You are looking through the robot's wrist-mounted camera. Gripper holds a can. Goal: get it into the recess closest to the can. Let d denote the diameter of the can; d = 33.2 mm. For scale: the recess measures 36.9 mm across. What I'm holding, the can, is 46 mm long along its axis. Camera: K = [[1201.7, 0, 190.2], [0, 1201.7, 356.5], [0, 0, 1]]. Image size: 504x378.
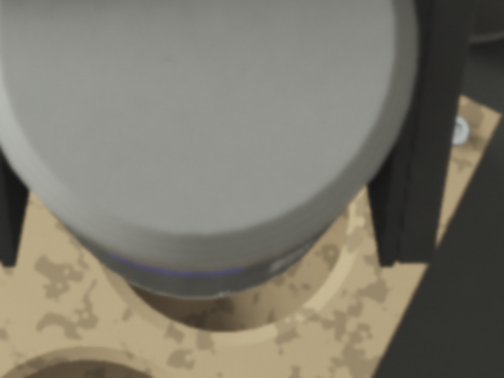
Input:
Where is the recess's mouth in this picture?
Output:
(225, 207)

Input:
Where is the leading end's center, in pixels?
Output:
(198, 152)

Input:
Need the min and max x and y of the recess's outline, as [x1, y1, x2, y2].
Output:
[101, 82, 350, 331]

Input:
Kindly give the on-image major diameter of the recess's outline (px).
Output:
250

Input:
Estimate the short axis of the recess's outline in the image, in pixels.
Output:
248

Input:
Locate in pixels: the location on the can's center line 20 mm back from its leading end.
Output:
(197, 113)

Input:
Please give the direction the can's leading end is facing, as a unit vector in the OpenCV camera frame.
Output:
[0.01, 0.01, 1.00]

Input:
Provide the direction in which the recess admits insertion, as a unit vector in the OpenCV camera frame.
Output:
[0.01, 0.01, 1.00]

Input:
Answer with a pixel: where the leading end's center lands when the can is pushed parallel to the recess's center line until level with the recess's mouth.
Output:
(200, 205)

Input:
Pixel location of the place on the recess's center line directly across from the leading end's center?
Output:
(231, 154)

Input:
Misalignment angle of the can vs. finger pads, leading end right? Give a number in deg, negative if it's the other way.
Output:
0

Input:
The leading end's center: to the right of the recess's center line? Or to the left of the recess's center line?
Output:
Left

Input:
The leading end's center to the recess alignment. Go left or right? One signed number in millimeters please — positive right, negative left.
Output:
4

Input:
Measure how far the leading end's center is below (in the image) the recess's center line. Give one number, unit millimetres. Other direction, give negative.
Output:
0

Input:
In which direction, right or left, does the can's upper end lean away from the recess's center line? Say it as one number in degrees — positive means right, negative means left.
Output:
0

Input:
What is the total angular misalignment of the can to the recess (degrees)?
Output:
0
